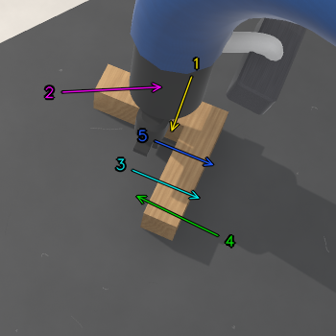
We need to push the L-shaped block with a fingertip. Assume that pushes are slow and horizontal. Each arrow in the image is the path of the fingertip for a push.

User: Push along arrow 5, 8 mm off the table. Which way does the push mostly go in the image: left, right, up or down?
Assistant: right

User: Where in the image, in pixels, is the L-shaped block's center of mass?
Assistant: (167, 141)

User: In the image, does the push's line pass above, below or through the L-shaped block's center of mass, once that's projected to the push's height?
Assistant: Through it

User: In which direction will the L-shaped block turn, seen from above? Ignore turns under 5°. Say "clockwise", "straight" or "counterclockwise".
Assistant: straight
